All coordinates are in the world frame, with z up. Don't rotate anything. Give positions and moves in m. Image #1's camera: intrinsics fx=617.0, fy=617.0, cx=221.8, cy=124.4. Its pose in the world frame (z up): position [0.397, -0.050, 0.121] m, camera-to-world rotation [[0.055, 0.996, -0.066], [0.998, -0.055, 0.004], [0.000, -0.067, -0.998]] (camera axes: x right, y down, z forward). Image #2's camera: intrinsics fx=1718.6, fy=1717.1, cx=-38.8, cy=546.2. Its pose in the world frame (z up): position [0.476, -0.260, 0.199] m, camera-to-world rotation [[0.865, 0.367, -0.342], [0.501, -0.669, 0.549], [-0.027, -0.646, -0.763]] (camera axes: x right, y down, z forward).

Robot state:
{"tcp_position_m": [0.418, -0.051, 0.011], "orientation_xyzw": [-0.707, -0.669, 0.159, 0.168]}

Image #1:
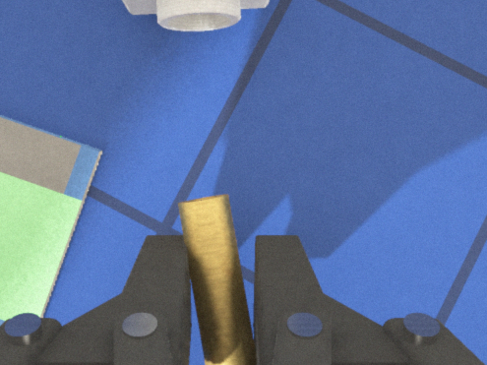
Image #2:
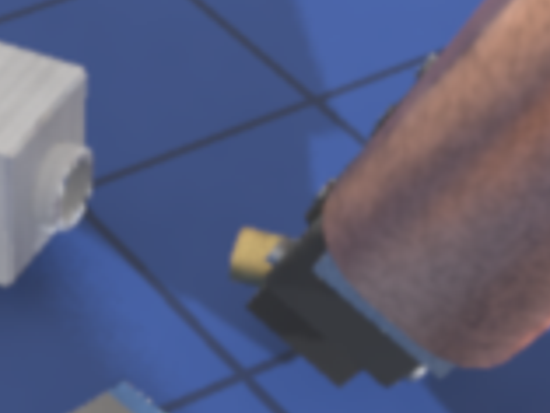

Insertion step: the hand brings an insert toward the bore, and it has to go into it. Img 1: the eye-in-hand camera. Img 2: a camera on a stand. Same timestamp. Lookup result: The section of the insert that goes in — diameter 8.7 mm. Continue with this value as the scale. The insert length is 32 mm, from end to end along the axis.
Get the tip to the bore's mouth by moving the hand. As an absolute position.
[0.388, -0.050, 0.012]

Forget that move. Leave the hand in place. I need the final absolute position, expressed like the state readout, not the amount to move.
[0.418, -0.051, 0.011]

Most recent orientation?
[-0.707, -0.669, 0.159, 0.168]
